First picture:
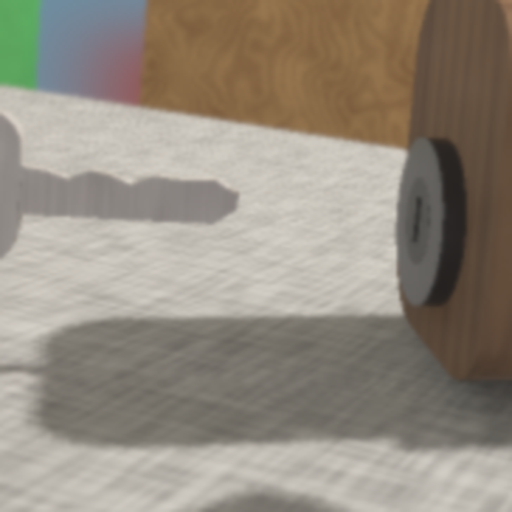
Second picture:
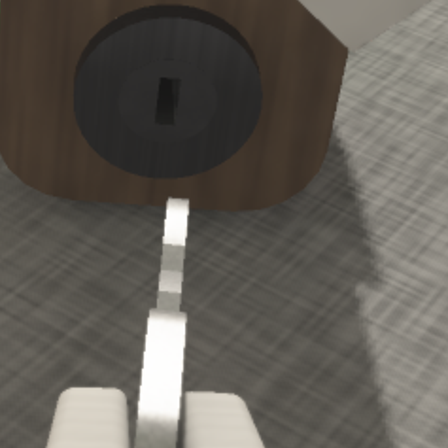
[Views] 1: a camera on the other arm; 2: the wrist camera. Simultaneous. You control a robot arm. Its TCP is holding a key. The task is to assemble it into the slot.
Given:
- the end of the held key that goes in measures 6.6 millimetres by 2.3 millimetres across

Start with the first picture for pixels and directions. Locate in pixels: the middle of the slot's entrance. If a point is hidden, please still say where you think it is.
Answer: (417, 221)

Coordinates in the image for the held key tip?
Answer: (238, 200)

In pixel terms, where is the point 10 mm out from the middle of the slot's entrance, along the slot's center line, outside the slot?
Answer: (349, 218)

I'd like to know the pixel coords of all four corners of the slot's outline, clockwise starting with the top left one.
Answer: (417, 195), (422, 199), (417, 246), (412, 242)

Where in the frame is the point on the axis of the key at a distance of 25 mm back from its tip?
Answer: (41, 189)

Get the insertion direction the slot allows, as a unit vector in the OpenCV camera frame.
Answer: [0.93, 0.05, 0.35]

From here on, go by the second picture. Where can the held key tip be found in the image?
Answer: (177, 205)

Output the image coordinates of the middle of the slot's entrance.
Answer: (167, 101)

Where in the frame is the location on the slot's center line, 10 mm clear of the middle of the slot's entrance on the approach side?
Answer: (170, 144)

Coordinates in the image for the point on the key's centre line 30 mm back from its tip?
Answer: (160, 391)

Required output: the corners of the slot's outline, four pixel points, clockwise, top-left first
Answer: (160, 77), (181, 78), (174, 125), (154, 123)

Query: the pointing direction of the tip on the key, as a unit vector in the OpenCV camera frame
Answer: [0.12, -0.55, 0.83]

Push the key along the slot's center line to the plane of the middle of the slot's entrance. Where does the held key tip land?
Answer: (169, 87)

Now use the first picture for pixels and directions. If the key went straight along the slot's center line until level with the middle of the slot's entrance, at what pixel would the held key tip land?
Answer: (418, 207)

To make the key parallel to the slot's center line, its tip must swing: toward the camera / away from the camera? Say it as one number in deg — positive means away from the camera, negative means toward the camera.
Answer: 5

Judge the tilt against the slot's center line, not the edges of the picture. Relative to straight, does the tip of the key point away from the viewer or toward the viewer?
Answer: toward

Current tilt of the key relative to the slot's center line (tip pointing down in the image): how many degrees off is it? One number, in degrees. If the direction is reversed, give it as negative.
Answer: 1

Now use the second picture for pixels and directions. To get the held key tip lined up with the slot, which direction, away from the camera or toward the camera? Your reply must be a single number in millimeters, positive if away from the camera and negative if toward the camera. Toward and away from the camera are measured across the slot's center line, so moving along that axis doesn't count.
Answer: 2.0

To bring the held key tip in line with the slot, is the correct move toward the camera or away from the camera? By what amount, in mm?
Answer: Away, 2.0 mm
